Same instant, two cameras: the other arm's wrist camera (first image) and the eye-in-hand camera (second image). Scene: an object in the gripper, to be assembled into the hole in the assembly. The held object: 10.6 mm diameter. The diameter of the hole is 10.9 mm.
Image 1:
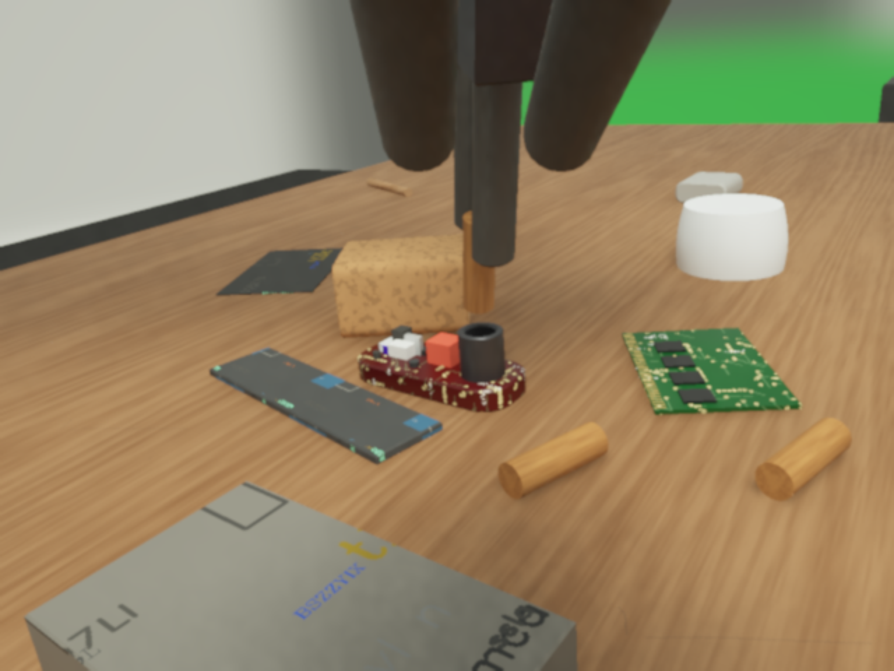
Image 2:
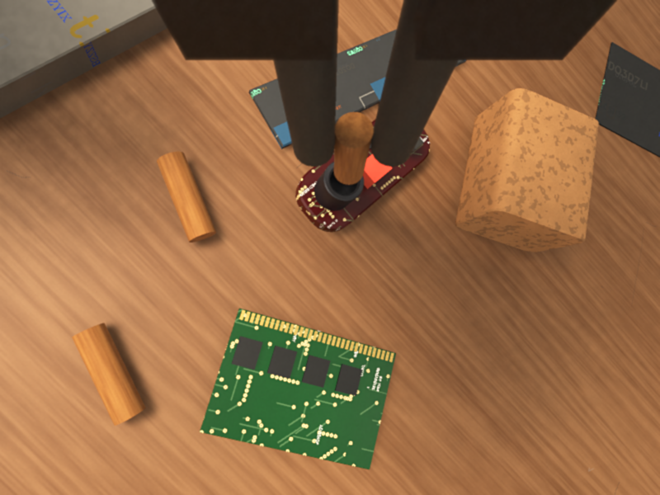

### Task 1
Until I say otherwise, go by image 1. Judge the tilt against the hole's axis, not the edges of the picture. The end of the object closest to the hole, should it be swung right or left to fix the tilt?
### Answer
It should be swung right.
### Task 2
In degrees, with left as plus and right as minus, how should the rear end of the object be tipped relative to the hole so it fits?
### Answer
+4°
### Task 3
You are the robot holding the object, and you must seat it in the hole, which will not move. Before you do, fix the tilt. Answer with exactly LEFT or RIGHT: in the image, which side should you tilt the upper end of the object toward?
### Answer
LEFT
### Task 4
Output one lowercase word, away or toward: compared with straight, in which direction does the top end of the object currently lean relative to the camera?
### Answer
toward
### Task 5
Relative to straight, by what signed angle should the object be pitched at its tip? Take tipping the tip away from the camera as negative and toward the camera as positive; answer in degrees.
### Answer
+15°
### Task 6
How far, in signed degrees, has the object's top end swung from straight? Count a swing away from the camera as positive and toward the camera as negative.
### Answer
-15°
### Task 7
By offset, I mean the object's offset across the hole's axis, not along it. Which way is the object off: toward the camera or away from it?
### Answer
Toward the camera, 1 mm.
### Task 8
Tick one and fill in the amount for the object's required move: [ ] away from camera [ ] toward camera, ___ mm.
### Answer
Away from camera, 1 mm
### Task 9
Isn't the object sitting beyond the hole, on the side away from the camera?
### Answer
No
